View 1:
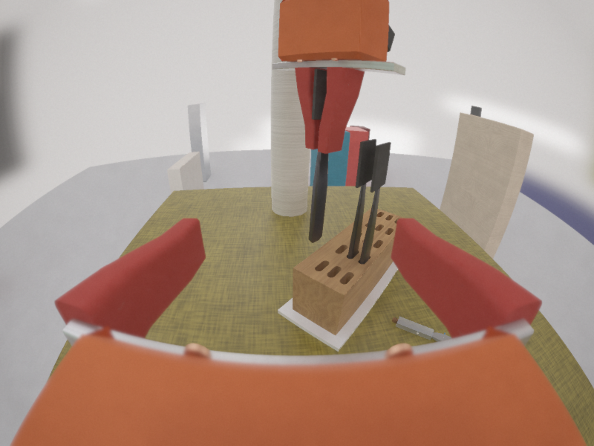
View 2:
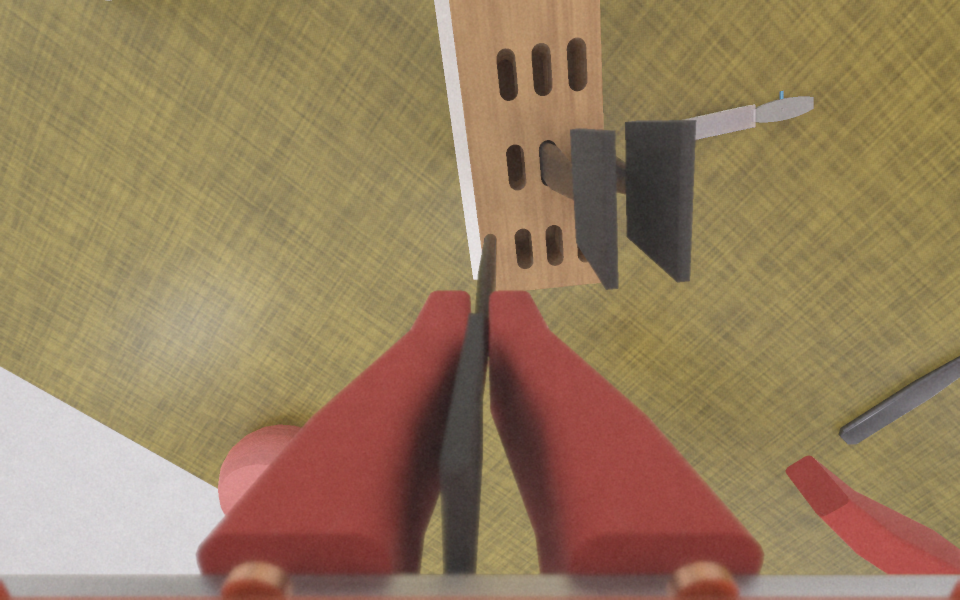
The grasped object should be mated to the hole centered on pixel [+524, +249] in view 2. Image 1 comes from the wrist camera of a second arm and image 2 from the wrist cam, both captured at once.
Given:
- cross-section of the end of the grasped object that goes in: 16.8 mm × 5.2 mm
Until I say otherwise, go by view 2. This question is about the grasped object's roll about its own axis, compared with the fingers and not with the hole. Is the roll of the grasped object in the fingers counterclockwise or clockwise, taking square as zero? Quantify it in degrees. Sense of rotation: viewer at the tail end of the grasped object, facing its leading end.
0°
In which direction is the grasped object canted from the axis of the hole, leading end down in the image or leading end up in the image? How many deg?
down, 2°
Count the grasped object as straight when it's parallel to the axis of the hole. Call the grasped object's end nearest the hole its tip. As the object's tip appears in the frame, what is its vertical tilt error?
Tip tilted down
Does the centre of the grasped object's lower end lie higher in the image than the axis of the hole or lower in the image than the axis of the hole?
higher
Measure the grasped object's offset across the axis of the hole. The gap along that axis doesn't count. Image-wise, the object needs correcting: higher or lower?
Lower
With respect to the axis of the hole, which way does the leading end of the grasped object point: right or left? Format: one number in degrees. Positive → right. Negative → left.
0
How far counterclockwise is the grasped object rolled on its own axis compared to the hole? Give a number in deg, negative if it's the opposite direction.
-7
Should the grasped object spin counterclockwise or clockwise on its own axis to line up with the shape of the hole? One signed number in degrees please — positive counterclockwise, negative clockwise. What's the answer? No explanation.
7
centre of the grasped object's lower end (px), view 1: (315, 240)
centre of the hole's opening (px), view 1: (322, 265)
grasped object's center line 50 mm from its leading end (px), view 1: (319, 191)
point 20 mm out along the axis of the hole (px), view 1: (324, 249)
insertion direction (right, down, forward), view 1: [-0.02, 0.87, 0.49]
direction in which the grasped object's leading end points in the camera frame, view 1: [-0.05, 0.89, 0.46]
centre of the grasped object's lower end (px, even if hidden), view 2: (490, 252)
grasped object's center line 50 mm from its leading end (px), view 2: (486, 287)
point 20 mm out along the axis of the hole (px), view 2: (526, 261)
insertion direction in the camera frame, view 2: [0.04, -0.36, 0.93]
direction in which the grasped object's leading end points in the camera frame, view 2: [0.05, -0.32, 0.95]
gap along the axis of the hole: 19.8 mm
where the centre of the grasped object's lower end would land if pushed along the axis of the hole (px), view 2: (491, 240)
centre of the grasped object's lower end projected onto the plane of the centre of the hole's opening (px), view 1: (313, 257)
